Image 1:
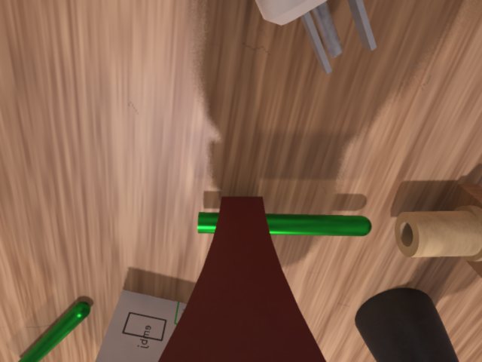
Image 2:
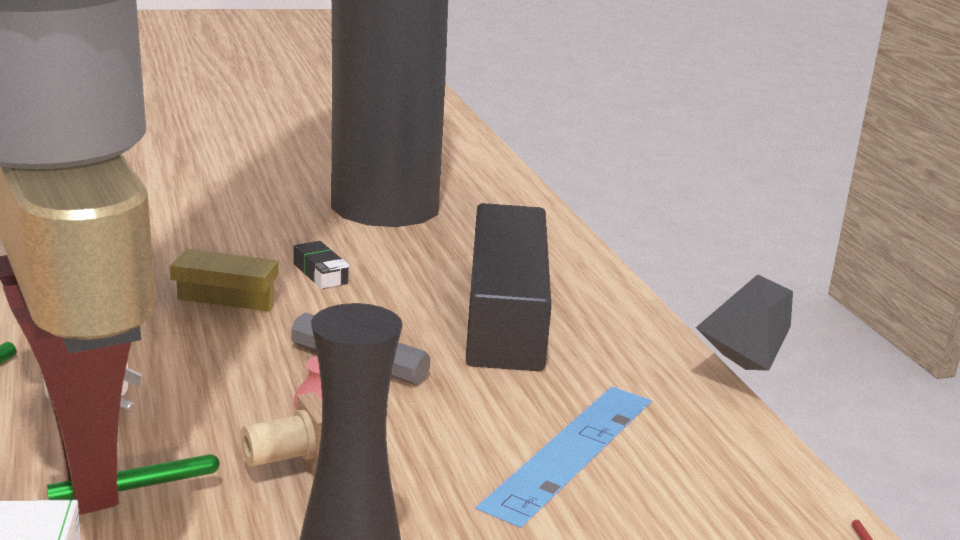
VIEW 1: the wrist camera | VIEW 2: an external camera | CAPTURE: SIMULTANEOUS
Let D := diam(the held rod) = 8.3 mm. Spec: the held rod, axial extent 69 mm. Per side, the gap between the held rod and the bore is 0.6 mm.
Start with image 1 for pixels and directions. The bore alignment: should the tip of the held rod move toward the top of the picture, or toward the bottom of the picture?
Down
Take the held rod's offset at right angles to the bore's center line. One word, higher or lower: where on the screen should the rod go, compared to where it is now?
lower
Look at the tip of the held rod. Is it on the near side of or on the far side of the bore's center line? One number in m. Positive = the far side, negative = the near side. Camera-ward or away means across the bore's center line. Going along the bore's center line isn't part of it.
0.0039
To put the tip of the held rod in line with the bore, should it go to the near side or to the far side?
Near side
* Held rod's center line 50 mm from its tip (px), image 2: [96, 485]
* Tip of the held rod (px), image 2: [219, 462]
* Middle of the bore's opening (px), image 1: [406, 234]
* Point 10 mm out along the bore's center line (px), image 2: [223, 451]
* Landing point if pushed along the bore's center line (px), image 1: [400, 225]
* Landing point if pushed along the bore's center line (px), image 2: [247, 456]
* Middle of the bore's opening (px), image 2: [247, 446]
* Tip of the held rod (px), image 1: [370, 226]
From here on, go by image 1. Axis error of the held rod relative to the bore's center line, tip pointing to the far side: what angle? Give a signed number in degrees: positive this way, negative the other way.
1
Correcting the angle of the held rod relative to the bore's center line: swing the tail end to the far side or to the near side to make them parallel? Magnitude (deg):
Far side, 1°
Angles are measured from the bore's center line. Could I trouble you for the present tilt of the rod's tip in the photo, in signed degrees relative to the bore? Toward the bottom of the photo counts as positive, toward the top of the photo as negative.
+2°
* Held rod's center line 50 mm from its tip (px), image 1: [246, 223]
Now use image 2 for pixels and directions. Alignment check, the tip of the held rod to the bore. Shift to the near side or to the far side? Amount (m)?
Near side, 0.0031 m
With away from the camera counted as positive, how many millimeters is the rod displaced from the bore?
3.1 mm
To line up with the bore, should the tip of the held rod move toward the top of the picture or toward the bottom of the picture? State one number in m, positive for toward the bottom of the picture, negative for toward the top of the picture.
-0.0041
